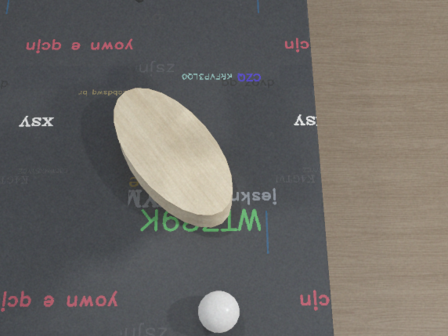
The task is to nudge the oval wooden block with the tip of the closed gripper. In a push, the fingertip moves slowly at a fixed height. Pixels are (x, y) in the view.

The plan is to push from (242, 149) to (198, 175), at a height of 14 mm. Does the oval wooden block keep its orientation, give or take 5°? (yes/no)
no
